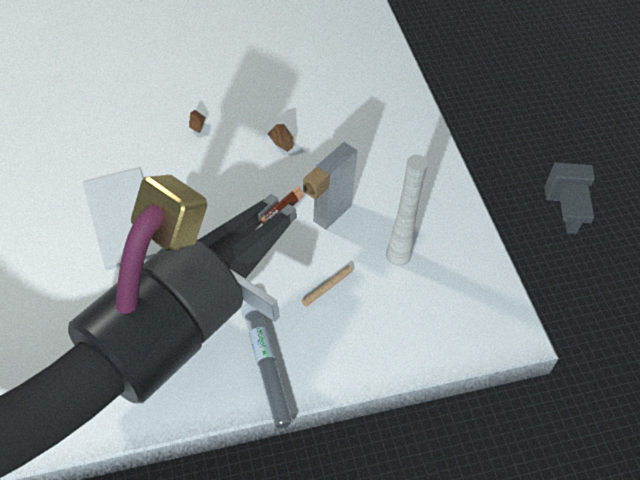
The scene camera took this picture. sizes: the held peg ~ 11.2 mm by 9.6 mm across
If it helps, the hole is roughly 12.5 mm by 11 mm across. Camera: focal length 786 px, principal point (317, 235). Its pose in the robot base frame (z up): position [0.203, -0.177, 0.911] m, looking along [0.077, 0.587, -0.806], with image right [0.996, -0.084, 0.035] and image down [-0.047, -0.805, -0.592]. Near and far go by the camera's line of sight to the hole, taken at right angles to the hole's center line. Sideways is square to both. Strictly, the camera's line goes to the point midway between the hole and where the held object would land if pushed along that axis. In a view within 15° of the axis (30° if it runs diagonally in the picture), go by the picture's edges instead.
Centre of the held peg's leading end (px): (299, 192)
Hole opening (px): (309, 189)
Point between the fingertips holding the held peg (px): (284, 205)
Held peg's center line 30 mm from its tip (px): (273, 215)
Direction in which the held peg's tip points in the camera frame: [0.65, -0.60, 0.46]
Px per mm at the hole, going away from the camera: 0.6
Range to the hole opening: 61.4 cm
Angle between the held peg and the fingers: 1 degree
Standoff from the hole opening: 8 mm
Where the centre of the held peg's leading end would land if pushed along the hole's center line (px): (306, 186)
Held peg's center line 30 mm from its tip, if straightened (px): (273, 215)

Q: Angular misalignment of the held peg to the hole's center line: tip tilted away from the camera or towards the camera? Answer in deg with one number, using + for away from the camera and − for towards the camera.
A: -1

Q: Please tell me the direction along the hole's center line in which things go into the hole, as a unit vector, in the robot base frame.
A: [0.70, 0.71, 0.00]

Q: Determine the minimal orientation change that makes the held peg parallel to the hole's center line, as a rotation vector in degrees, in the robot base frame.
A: [0, 0, 1]

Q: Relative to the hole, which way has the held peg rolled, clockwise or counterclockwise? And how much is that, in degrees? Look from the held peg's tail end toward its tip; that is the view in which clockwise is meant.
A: Can't tell exactly from this view: somewhere between 3 degrees clockwise and 29 degrees counterclockwise. A closer look or another angle would help.

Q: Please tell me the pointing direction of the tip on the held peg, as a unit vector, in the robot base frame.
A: [0.71, 0.70, 0.01]
